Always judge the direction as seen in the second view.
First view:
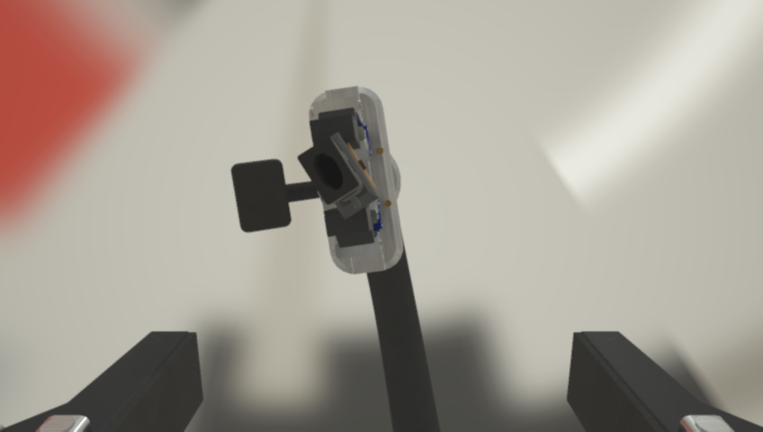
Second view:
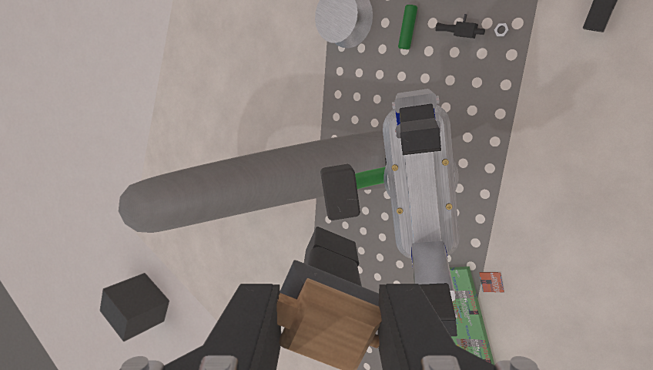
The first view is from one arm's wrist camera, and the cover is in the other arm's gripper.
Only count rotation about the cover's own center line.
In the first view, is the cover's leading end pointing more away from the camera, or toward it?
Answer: toward
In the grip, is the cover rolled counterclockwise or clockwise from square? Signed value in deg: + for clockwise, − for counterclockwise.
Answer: +24
